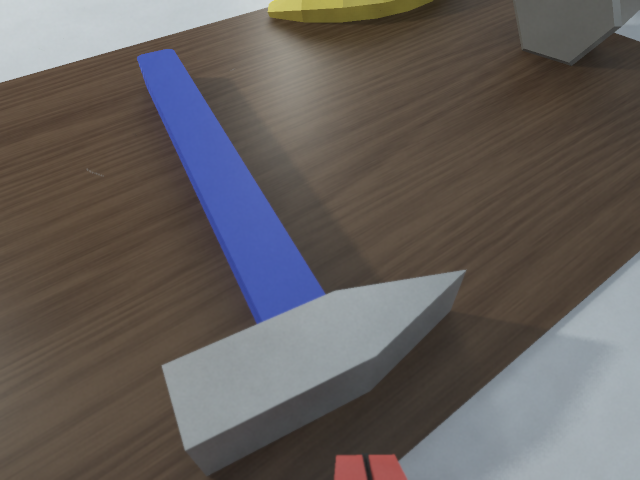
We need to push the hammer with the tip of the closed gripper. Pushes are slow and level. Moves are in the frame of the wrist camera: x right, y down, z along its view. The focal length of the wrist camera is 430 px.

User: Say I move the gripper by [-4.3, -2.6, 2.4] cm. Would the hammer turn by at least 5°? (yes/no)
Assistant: yes

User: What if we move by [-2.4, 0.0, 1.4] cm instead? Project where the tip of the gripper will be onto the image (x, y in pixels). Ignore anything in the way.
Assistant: [276, 443]
